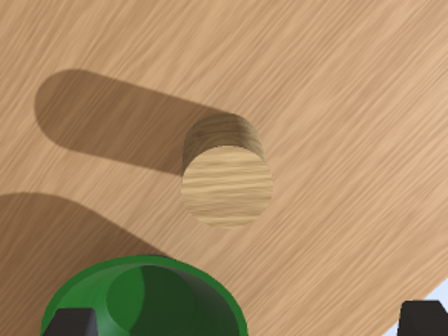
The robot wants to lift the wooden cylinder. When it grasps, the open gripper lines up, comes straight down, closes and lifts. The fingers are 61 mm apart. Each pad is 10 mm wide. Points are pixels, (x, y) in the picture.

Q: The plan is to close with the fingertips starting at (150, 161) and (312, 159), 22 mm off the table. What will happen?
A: It's held firmly, and lifts cleanly.
